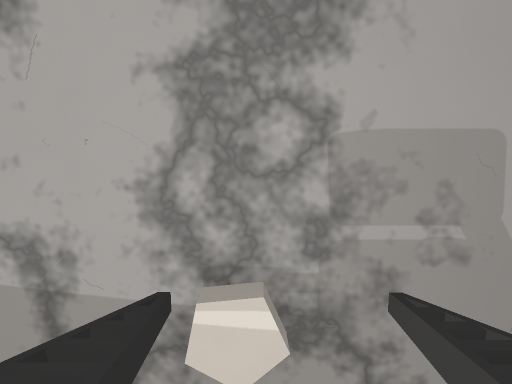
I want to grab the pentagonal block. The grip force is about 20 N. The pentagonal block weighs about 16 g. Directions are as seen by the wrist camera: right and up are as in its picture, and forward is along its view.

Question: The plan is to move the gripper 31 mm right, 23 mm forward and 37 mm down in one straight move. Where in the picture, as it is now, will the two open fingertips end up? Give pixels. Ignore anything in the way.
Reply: (257, 356) and (426, 357)

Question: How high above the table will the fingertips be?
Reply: 8 mm

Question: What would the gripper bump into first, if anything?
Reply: The pentagonal block

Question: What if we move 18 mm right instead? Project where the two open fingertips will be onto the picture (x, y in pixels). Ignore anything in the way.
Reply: (221, 301) and (439, 301)
